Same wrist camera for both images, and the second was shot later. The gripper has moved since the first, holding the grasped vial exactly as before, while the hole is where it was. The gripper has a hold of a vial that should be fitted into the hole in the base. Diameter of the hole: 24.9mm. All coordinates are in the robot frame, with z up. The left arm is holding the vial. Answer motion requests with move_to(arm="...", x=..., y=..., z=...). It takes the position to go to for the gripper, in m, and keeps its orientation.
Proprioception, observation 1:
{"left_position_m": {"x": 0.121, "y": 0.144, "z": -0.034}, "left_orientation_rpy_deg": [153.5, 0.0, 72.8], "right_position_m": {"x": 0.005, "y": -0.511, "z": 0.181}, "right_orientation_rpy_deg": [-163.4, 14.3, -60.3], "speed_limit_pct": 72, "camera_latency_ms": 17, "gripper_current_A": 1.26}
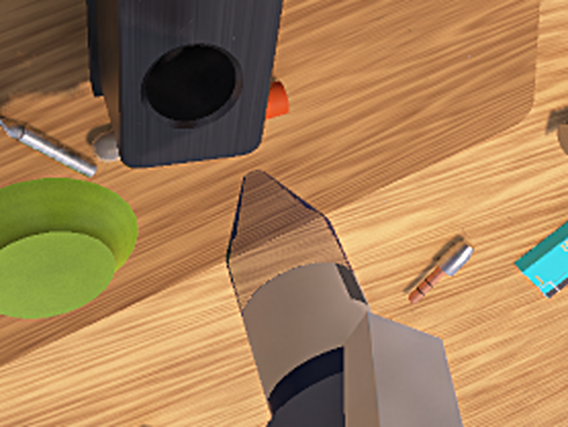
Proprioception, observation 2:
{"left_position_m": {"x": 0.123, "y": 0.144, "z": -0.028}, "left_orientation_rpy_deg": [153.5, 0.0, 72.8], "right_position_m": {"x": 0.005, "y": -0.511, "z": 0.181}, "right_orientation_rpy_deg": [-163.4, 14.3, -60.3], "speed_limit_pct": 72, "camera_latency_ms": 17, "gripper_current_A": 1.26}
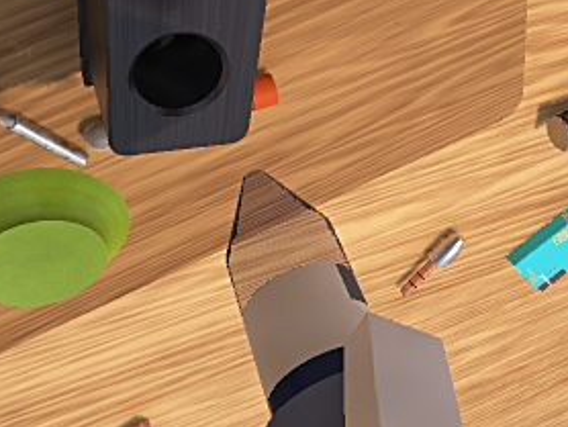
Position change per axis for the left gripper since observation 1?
{"x": 0.002, "y": 0.000, "z": 0.006}
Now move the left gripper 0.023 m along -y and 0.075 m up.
move_to(arm="left", x=0.123, y=0.121, z=0.047)
